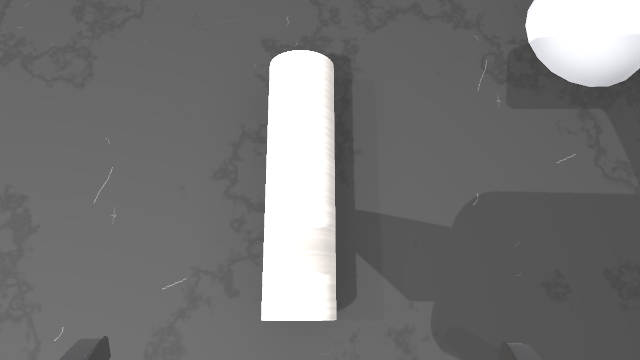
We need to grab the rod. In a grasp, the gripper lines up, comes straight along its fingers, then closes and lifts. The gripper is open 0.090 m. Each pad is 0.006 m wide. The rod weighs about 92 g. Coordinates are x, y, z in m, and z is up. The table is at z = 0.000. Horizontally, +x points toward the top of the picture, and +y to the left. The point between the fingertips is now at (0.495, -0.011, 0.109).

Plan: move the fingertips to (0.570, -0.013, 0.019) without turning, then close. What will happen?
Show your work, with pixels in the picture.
Open fingertips: (217, 160) and (407, 164)
Their height above the table: 0.019 m
Way in: clear.
The fingers overlap it by 0.018 m from their tips.
Width at the pads: 0.032 m
Once gripped, the pads press on it head-on.
Weight: about 92 g
Center of mass: (300, 183)
The pads can hold that.
Answer: It's held firmly, and lifts cleanly.
